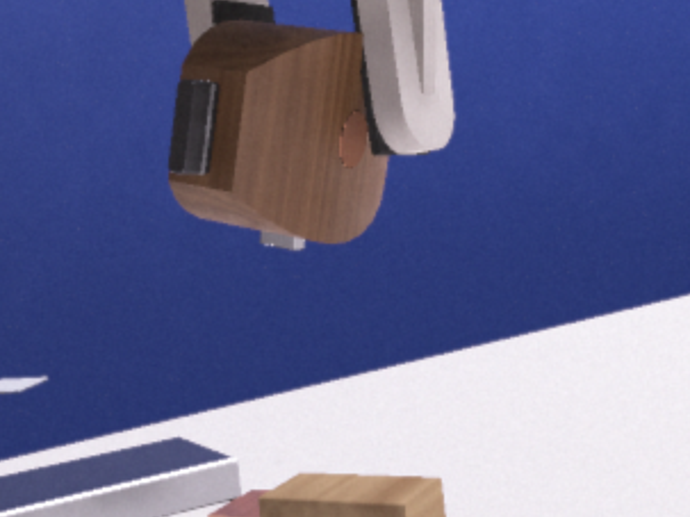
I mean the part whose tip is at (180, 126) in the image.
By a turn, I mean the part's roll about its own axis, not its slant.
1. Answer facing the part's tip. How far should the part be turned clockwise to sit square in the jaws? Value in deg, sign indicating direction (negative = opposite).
-18
